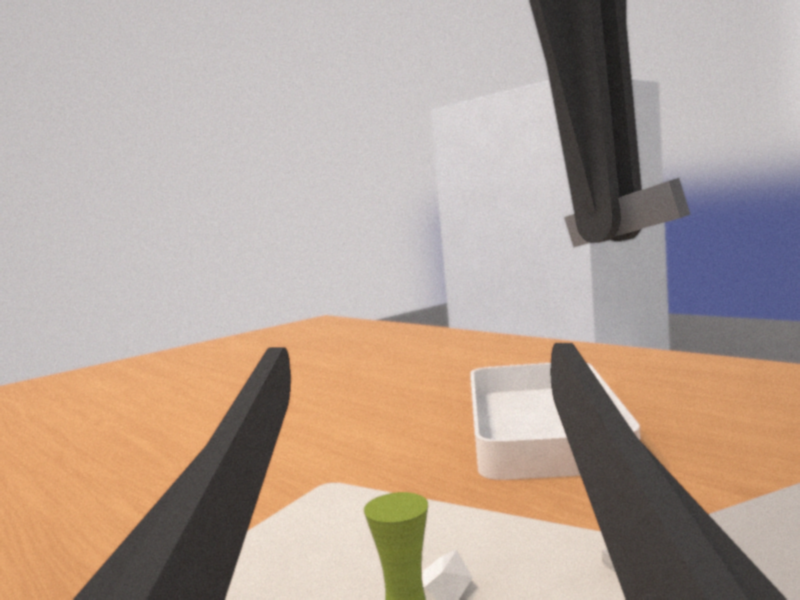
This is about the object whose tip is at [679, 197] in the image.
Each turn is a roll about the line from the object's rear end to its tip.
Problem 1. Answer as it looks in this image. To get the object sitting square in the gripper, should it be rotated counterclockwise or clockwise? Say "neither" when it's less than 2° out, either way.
clockwise
